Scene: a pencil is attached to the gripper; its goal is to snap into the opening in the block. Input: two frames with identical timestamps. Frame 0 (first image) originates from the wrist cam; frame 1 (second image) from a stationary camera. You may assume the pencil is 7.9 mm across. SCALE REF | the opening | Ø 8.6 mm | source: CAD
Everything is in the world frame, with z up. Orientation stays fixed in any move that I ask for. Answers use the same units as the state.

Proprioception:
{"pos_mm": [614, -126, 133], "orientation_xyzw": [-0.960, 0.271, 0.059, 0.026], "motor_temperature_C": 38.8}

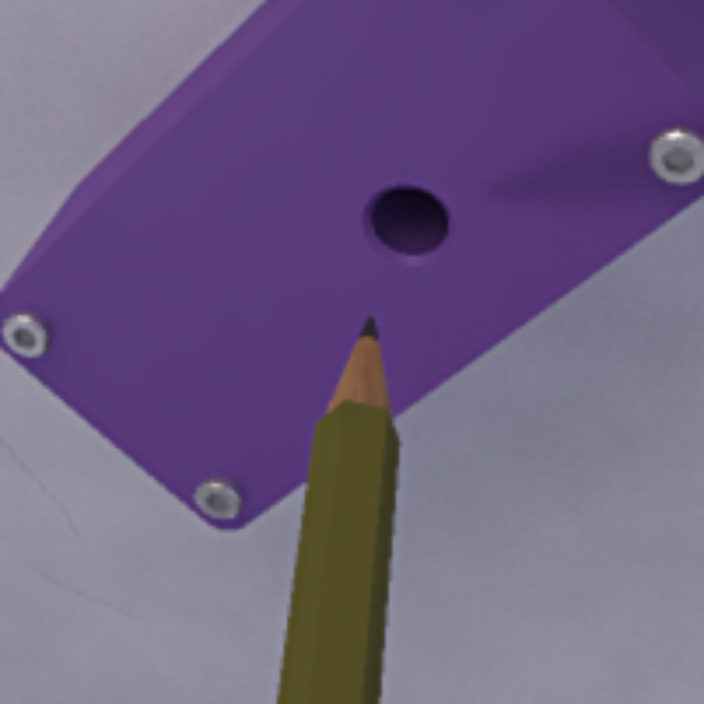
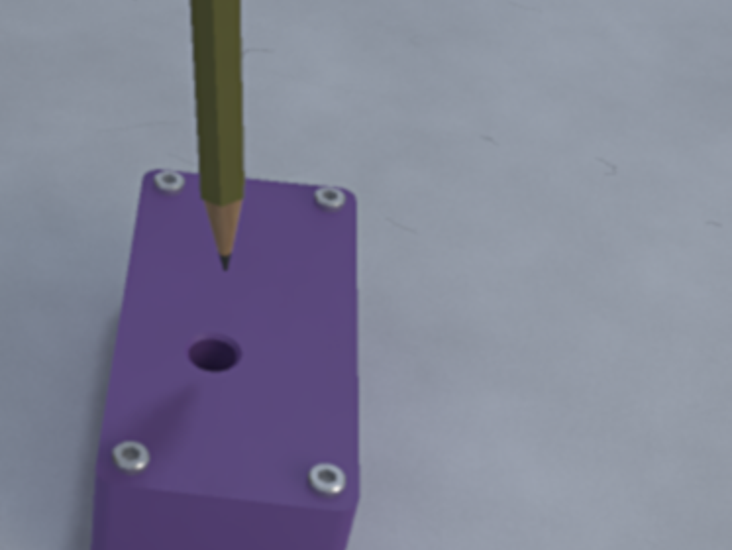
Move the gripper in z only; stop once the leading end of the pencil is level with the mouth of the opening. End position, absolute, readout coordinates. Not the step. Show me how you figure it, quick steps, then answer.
Now at [614, -126, 133]
Move by [0, 0, -19]
x: 614 + 0 = 614
y: -126 + 0 = -126
z: 133 - 19 = 114
Answer: [614, -126, 114]
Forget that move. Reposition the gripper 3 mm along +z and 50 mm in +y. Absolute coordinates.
[614, -76, 136]
